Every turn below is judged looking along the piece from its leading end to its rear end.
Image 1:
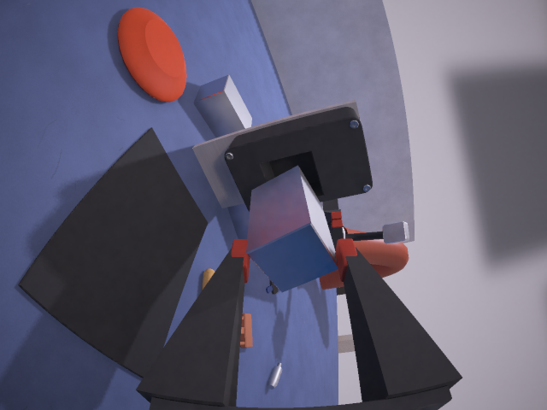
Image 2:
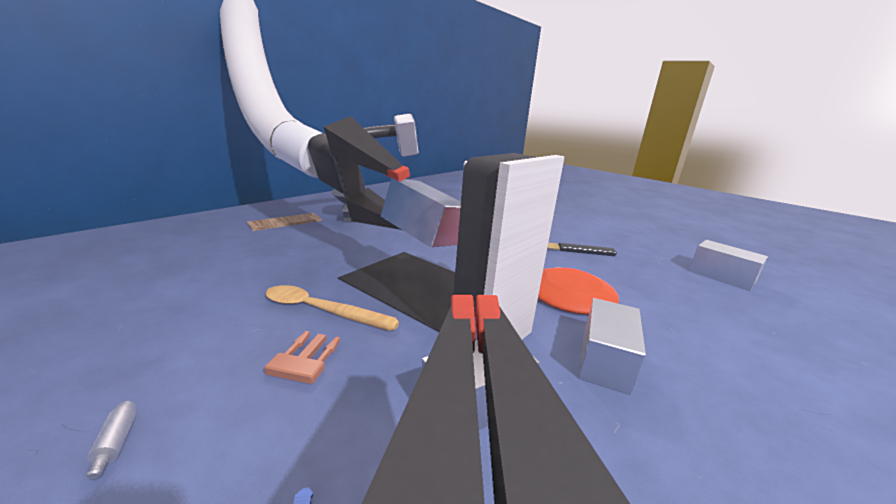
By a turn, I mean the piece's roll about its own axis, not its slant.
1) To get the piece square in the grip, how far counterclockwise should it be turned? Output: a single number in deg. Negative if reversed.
+30

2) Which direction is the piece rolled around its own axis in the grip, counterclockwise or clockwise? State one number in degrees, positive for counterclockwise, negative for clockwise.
-30
